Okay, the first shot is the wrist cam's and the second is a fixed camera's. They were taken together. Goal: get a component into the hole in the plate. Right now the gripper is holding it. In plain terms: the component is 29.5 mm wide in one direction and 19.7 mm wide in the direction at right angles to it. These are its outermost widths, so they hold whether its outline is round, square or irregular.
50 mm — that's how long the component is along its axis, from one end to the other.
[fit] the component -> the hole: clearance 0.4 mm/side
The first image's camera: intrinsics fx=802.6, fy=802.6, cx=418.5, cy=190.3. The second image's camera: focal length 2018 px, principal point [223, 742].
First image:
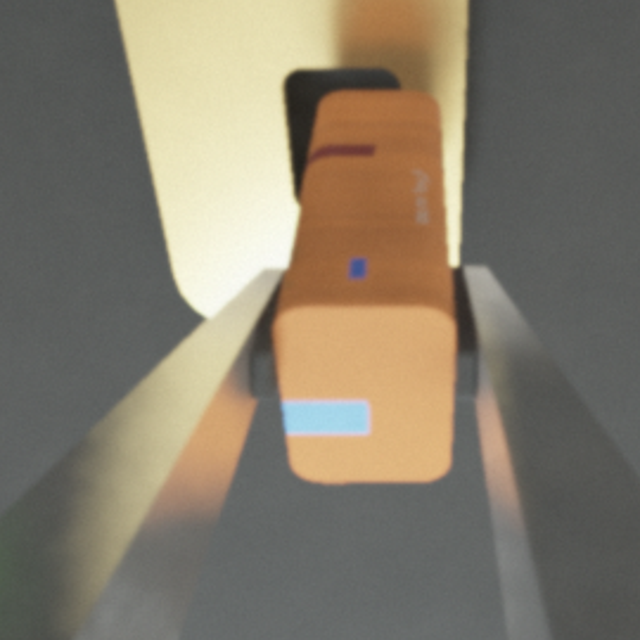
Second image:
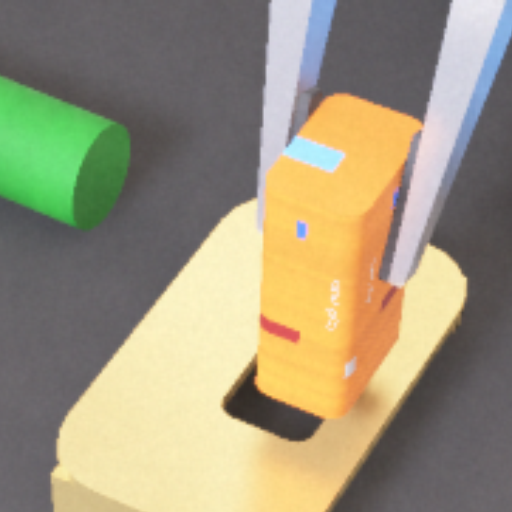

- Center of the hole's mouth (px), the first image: [344, 144]
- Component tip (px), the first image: [381, 170]
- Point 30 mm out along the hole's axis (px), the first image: [330, 248]
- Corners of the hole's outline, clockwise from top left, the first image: [278, 66], [401, 66], [402, 213], [293, 213]
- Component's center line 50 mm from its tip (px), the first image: [367, 401]
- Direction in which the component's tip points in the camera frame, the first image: [-0.01, -0.56, 0.83]
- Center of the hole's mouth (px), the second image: [293, 380]
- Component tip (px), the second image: [328, 357]
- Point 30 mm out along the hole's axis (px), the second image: [301, 268]
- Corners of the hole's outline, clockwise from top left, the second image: [282, 316], [371, 351], [305, 447], [213, 410]
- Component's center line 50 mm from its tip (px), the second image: [345, 154]
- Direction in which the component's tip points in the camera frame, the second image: [-0.02, 0.56, 0.83]
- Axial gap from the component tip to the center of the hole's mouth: 9 mm
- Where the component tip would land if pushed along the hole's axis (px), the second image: [325, 391]
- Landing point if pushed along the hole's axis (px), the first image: [383, 142]

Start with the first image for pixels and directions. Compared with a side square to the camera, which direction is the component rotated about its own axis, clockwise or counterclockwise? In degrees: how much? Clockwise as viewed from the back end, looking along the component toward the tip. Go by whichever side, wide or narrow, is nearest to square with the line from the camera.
Counterclockwise, 4 degrees

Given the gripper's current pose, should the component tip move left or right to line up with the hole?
Left

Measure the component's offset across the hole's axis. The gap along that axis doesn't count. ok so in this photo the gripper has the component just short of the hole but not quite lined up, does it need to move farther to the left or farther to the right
farther to the left

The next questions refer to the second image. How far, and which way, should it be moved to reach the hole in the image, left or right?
7 mm left

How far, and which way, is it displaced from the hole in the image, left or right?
7 mm right
